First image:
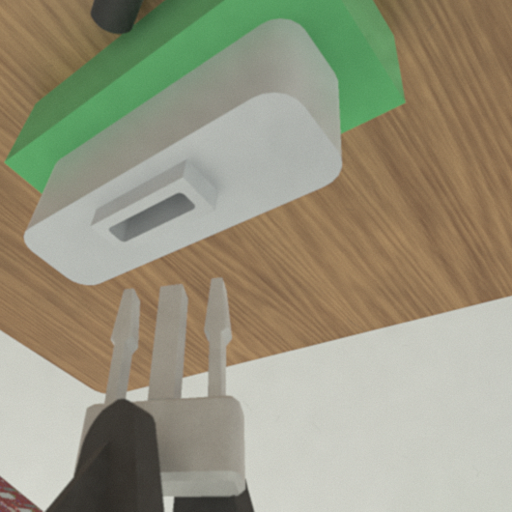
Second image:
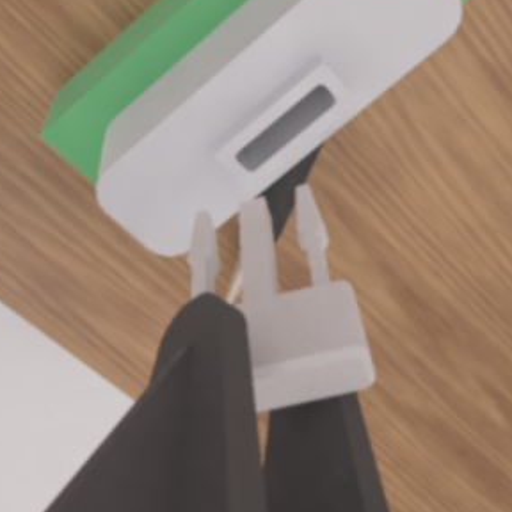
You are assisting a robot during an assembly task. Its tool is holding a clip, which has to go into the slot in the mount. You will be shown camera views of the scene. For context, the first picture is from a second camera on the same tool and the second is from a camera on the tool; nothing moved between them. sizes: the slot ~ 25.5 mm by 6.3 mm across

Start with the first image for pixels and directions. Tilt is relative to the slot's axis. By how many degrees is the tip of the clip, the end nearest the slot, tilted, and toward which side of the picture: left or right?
4° to the left

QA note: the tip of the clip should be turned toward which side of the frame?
Right

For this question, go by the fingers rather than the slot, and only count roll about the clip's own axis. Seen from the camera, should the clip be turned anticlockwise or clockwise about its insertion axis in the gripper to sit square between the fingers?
Anticlockwise

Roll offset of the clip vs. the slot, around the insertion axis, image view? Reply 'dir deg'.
cw 25

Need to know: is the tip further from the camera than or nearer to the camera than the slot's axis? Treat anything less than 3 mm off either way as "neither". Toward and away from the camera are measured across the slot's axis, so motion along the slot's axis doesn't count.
Nearer

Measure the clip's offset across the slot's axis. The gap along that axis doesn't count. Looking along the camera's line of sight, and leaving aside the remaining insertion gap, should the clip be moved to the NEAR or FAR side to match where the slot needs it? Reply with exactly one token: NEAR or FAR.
FAR

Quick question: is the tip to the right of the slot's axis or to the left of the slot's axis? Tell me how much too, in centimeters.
Right, 0.9 cm

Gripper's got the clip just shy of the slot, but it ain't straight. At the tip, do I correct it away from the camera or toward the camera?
Toward
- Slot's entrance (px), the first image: (150, 218)
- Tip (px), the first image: (174, 291)
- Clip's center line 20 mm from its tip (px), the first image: (167, 371)
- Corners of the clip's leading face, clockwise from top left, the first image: (123, 289), (222, 277), (226, 292), (130, 303)
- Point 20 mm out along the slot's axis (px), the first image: (133, 281)
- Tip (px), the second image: (254, 208)
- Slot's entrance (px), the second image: (285, 128)
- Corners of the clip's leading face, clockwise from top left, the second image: (195, 212), (307, 183), (313, 204), (203, 232)
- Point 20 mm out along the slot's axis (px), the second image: (303, 170)
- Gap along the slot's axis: 2.5 cm
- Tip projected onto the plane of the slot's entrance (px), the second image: (239, 151)
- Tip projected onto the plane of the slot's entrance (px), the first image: (190, 209)

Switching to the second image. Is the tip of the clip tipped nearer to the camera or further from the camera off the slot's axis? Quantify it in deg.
Nearer, 3°

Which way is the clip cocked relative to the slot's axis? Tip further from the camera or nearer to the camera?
Nearer
